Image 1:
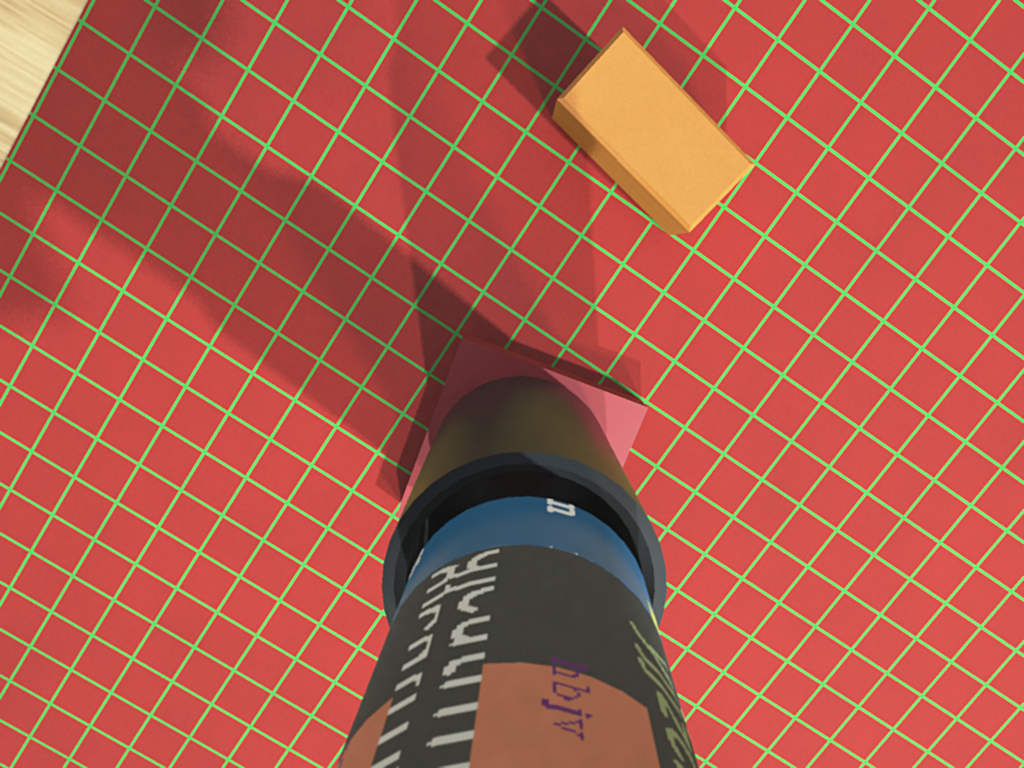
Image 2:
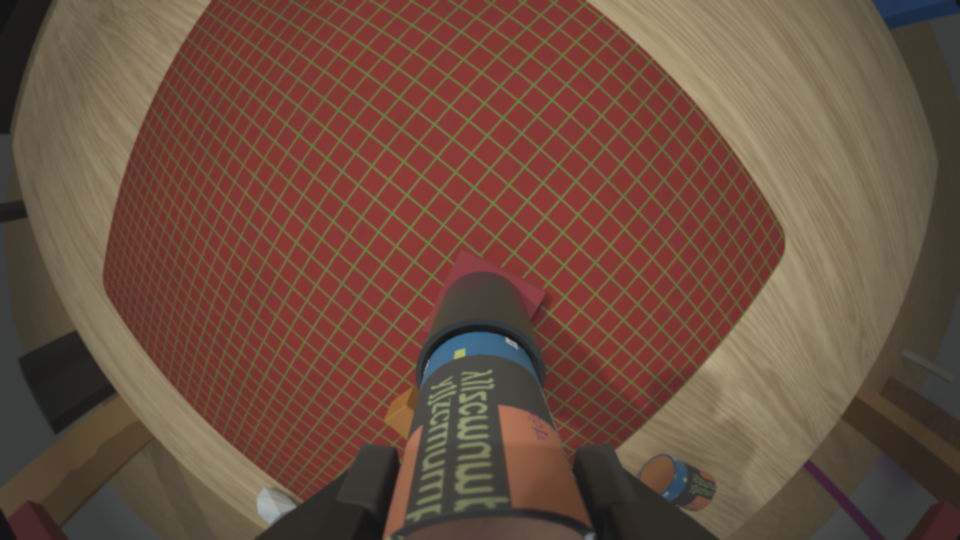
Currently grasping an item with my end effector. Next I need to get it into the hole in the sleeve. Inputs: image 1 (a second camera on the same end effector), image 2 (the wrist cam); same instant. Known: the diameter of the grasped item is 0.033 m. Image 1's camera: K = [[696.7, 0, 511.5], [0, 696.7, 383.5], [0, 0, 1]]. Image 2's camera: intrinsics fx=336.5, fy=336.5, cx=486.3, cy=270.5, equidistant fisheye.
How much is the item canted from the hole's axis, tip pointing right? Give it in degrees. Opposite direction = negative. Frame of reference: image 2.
-2

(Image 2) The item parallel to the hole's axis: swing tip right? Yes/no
Yes

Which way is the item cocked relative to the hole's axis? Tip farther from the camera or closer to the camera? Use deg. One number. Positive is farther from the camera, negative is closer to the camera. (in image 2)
2

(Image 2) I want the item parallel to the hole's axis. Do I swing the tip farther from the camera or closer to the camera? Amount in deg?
2° closer

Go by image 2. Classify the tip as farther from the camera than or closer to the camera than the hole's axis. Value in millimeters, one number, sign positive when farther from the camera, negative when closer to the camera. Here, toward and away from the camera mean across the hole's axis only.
-1.0

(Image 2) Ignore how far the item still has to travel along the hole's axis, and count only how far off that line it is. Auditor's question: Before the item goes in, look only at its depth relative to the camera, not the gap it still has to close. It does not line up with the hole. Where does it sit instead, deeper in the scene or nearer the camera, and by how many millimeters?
Nearer the camera, 1.0 mm
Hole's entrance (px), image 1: (524, 589)
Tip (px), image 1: (526, 609)
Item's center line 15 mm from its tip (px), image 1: (523, 677)
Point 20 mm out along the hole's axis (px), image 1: (526, 671)
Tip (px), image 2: (479, 382)
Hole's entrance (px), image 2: (480, 379)
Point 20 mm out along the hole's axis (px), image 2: (479, 418)
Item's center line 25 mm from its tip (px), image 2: (482, 434)
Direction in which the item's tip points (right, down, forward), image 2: [-0.04, -0.19, 0.98]
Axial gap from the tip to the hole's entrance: 3.7 mm
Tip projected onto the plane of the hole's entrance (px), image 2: (479, 376)
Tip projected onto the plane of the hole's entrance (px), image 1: (525, 596)

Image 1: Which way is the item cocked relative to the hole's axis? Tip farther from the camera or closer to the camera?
Closer

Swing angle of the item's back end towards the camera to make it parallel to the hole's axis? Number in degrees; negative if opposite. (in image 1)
2
